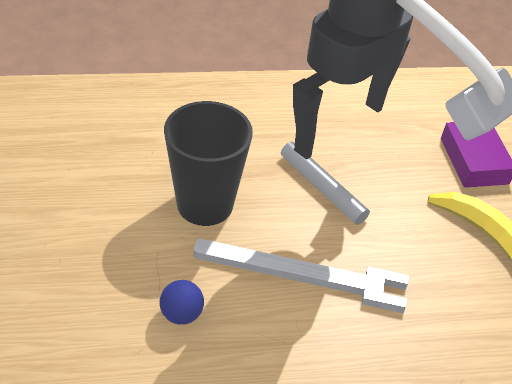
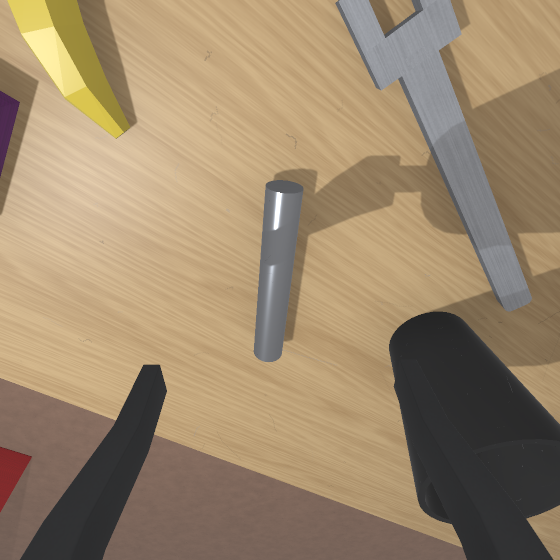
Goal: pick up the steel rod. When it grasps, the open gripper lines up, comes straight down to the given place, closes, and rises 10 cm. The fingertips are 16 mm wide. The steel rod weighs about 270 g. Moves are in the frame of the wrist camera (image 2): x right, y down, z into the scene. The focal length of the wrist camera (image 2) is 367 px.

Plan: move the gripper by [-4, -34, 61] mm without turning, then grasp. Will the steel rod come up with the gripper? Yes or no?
No

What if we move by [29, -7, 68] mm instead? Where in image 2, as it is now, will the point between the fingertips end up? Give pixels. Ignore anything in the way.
[328, 334]

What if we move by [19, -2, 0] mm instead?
[326, 371]
